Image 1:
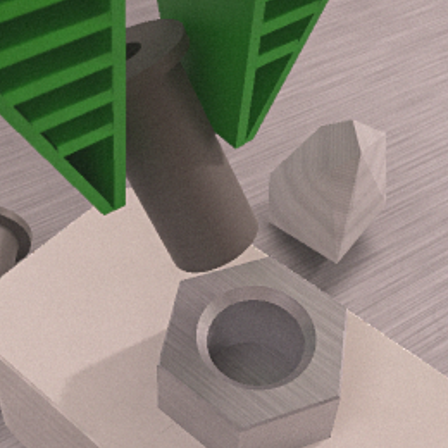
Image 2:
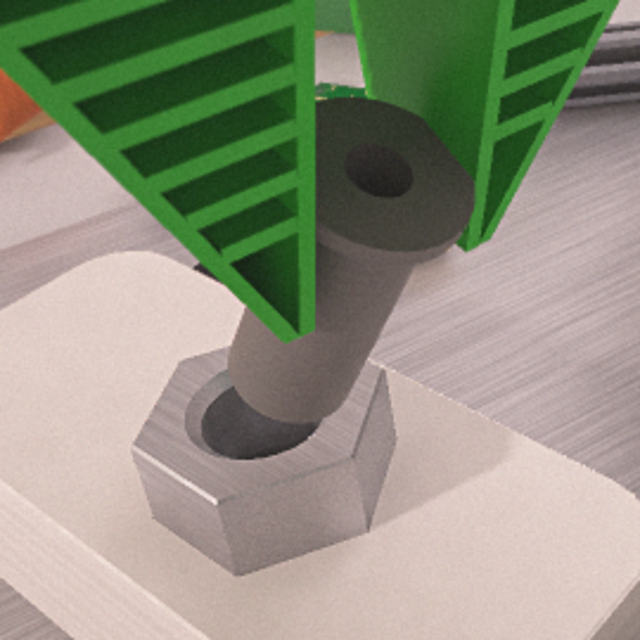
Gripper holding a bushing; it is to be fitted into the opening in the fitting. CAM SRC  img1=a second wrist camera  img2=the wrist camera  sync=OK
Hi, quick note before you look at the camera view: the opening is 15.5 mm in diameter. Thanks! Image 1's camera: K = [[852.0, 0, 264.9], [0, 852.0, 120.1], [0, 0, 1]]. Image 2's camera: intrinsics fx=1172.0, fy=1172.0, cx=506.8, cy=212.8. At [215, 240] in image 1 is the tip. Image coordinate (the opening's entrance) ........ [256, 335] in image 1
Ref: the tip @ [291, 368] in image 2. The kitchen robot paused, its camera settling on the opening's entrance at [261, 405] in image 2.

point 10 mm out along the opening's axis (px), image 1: [261, 297]
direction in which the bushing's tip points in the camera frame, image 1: [0.36, 0.81, 0.46]
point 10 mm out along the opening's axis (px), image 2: [245, 342]
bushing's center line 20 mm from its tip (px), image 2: [339, 258]
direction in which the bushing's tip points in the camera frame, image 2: [-0.37, 0.64, 0.68]
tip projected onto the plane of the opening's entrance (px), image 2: [309, 450]
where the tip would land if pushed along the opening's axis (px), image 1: [212, 289]
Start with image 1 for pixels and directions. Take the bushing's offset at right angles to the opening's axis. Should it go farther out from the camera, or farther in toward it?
Farther in toward the camera, 7.9 mm.
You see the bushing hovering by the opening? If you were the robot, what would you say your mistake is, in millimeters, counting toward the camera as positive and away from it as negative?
-7.9 mm
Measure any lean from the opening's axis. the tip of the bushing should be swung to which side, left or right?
left
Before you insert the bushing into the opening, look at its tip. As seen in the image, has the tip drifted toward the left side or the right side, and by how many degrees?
The right side, 26 degrees
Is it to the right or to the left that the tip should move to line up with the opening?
right
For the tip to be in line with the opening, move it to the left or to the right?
right
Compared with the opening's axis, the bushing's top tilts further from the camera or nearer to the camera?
further
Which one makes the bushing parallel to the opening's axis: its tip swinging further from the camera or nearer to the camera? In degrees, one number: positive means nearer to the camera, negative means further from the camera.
-13
